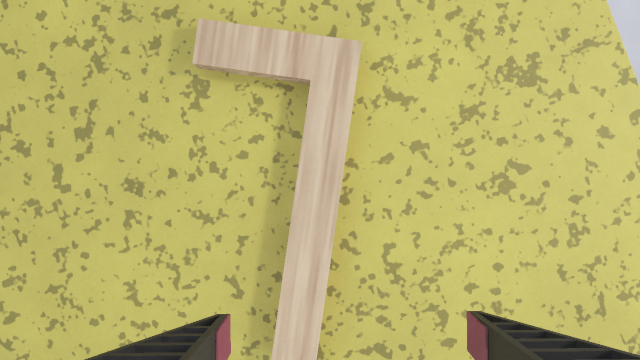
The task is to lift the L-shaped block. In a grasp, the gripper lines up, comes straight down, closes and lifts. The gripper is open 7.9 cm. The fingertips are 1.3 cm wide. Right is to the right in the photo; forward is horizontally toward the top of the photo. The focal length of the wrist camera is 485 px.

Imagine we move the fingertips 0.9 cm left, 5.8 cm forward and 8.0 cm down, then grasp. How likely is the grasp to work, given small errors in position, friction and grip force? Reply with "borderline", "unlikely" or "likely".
likely

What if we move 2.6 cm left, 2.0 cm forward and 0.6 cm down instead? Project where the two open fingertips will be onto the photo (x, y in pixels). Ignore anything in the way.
[158, 271] and [385, 268]
